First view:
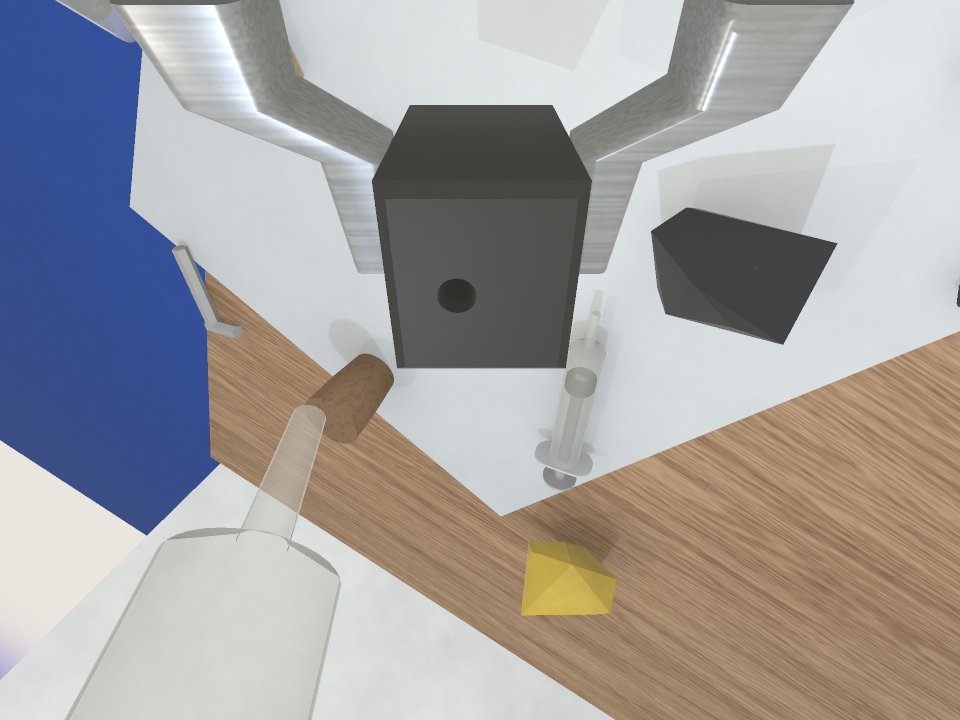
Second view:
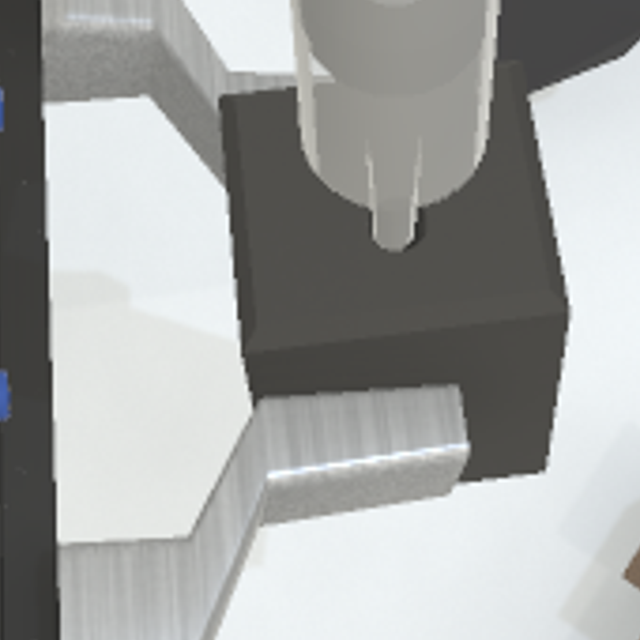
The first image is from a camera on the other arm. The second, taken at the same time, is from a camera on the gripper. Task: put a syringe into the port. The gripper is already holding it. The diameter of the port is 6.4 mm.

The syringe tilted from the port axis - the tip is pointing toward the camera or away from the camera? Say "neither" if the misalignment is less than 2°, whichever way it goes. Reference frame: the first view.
neither
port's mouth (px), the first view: (456, 296)
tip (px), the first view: (309, 416)
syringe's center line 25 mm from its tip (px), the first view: (219, 661)
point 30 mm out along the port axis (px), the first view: (447, 433)
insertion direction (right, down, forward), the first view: [0.00, -0.62, 0.78]
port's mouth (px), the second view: (397, 223)
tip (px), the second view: (393, 232)
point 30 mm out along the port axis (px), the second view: (393, 76)
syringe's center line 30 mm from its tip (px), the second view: (394, 51)
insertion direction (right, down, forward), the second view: [0.01, 0.54, 0.84]
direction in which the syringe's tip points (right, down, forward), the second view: [-0.01, 0.54, 0.84]
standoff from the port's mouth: 2.9 cm
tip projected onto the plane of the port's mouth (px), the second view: (398, 361)
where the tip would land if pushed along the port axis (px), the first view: (359, 285)

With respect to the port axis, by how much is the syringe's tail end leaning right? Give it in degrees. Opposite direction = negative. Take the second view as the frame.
+1
